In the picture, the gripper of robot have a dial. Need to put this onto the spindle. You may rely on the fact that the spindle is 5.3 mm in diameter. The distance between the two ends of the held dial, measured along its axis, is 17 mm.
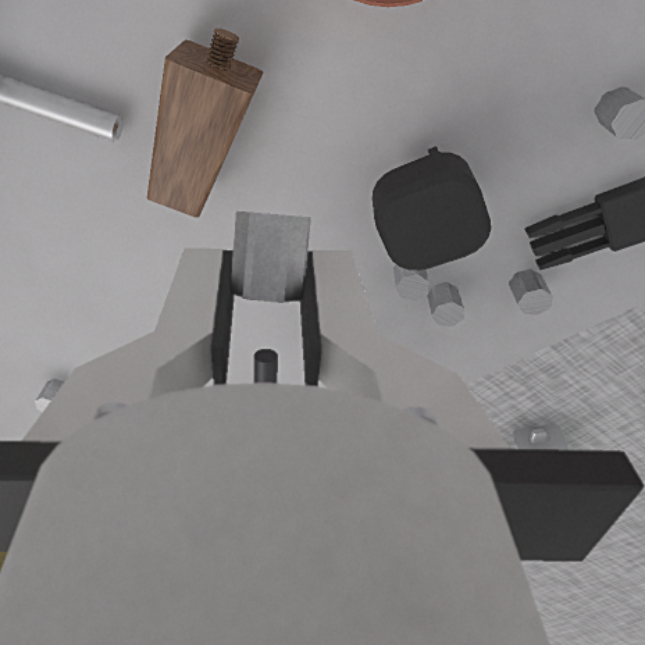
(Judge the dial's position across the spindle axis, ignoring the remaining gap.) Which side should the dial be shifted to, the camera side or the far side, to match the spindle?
The camera side, 1.4 mm.

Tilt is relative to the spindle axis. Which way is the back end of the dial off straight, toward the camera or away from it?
Away from the camera, by 20.7°.

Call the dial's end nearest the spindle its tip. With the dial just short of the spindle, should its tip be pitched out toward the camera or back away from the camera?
Back away from the camera

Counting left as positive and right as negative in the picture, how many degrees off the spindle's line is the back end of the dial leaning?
-4.2°
